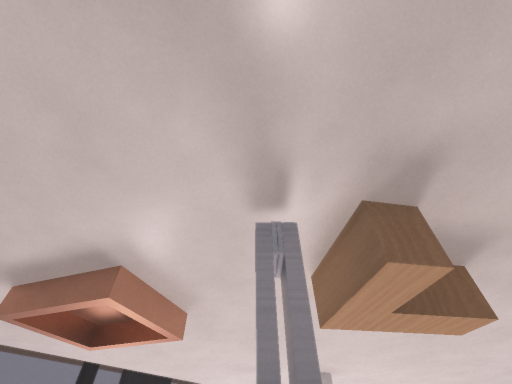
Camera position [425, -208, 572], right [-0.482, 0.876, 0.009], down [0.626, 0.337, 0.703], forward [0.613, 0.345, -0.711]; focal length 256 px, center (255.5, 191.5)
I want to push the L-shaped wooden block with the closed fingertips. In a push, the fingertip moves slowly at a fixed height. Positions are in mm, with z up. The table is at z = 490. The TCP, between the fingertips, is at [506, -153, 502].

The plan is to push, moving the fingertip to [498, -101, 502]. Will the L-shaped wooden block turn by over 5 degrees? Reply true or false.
true

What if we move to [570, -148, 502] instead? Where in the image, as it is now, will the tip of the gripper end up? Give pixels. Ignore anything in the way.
[226, 290]

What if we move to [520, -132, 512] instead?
[296, 278]
